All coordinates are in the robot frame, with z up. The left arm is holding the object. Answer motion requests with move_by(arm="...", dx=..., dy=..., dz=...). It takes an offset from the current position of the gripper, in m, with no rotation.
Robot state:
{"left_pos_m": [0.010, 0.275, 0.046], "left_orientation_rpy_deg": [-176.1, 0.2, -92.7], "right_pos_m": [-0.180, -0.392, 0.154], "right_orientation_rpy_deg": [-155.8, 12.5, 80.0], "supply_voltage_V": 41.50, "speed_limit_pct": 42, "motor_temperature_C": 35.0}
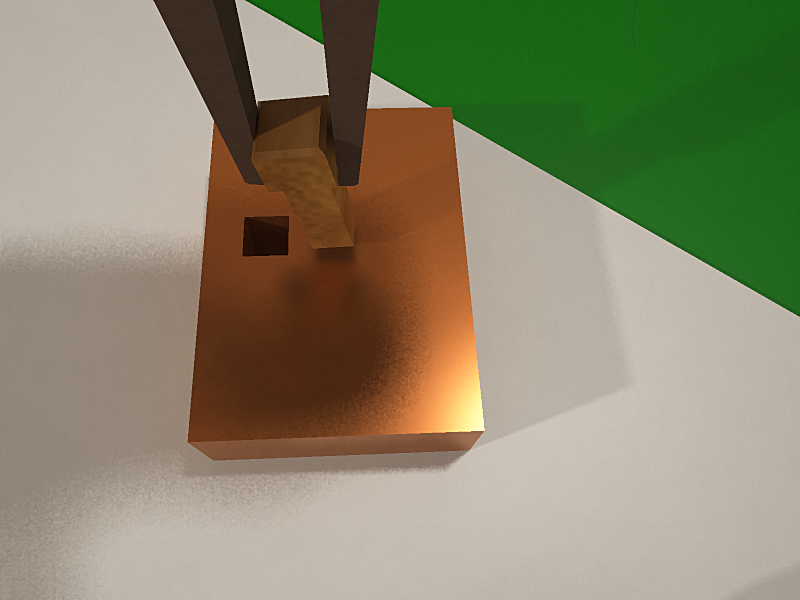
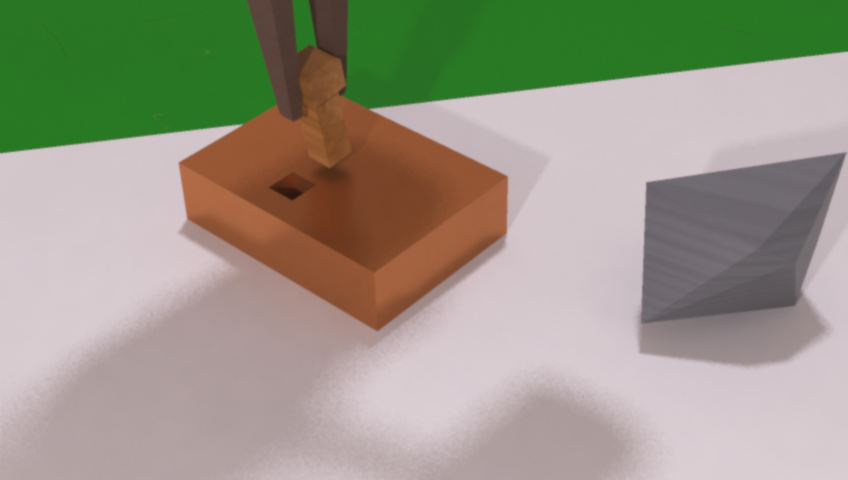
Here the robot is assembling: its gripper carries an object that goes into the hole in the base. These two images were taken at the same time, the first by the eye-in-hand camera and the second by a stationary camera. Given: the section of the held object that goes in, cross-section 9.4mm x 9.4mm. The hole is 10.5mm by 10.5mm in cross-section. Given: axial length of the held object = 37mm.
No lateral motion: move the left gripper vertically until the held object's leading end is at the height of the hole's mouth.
move_by(arm="left", dx=0.000, dy=0.000, dz=-0.004)
